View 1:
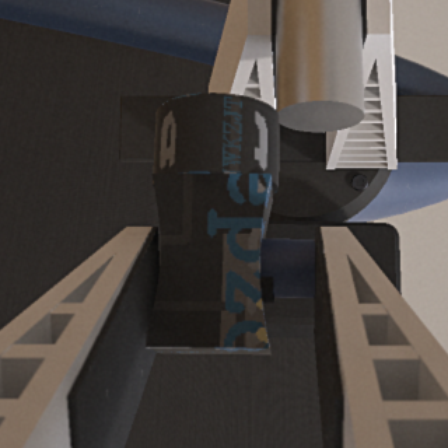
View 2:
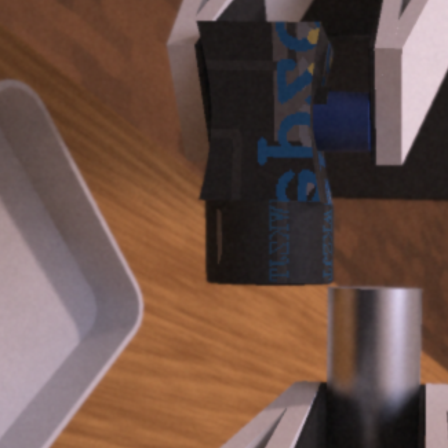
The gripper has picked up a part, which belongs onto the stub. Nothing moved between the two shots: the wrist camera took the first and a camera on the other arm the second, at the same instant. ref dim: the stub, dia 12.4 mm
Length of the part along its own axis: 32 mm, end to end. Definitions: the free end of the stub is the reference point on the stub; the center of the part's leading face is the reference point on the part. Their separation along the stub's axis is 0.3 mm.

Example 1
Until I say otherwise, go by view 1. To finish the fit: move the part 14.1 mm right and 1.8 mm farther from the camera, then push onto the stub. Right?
Yes. It's already straight, so go ahead.
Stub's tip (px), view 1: [320, 117]
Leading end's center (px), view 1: [218, 114]
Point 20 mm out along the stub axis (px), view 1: [322, 258]
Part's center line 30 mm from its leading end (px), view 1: [211, 336]
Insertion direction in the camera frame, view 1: [0.01, -0.96, 0.29]
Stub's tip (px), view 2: [374, 287]
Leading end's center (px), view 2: [270, 282]
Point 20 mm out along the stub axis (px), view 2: [377, 132]
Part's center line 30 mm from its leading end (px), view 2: [269, 52]
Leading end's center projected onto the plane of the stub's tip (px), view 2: [270, 285]
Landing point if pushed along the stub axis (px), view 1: [218, 112]

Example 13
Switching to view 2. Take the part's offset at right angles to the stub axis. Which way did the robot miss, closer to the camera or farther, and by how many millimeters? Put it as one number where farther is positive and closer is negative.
+3.8 mm

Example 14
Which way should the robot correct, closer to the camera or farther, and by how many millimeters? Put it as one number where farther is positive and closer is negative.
-3.8 mm
